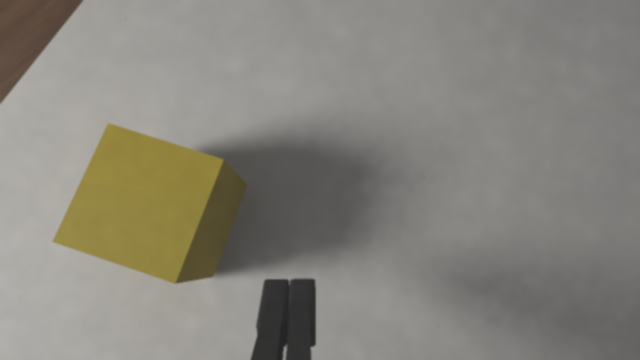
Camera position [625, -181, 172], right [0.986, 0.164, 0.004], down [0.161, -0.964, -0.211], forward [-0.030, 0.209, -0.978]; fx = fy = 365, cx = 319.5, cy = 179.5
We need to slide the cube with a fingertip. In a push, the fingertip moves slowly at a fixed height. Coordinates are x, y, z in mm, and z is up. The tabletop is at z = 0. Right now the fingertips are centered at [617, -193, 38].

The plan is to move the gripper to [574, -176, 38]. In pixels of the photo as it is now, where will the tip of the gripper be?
[184, 221]

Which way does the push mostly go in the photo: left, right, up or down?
left

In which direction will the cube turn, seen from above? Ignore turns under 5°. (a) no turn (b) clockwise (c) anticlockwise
a

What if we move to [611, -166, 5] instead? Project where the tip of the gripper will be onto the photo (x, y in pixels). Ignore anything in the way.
[294, 220]

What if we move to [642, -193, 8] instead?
[352, 293]

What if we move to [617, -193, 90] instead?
[272, 309]

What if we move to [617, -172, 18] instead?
[304, 234]
